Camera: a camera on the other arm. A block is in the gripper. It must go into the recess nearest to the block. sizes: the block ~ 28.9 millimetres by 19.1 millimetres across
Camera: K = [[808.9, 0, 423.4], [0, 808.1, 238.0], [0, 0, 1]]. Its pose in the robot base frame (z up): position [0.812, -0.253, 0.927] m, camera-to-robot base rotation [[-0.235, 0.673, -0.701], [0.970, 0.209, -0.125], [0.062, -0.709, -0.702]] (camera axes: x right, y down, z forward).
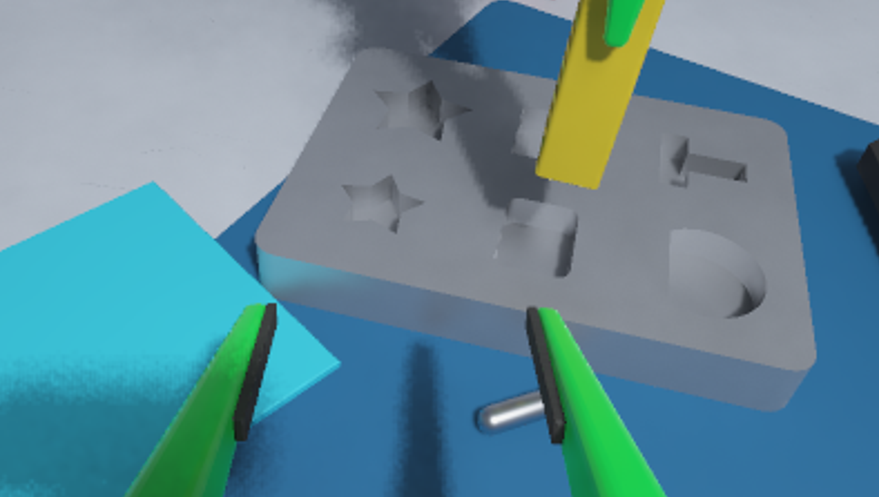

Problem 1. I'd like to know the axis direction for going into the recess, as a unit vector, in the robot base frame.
[0.00, 0.00, -1.00]

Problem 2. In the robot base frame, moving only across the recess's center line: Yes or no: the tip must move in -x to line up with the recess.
yes

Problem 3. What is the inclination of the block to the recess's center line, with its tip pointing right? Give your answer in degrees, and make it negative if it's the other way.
-3

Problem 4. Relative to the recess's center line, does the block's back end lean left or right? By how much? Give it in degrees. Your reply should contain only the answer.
right, 3 deg

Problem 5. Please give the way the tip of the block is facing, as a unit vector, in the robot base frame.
[-0.03, -0.05, -1.00]

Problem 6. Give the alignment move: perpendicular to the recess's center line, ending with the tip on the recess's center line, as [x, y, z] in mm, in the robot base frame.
[-1.9, -4.3, 0.0]

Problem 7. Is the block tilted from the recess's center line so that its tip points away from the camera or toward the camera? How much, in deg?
away, 2 deg

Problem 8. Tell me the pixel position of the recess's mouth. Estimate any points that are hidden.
(537, 236)

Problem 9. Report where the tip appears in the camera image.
(571, 153)

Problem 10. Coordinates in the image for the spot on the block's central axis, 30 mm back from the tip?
(596, 72)

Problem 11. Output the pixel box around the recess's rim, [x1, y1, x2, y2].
[492, 195, 579, 280]

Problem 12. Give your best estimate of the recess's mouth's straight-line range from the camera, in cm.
27.9 cm

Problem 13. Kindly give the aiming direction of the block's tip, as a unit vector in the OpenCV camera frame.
[-0.10, 0.68, 0.73]

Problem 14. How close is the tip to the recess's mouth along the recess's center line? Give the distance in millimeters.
38.7 mm

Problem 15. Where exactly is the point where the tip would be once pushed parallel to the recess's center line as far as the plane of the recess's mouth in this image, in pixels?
(549, 242)
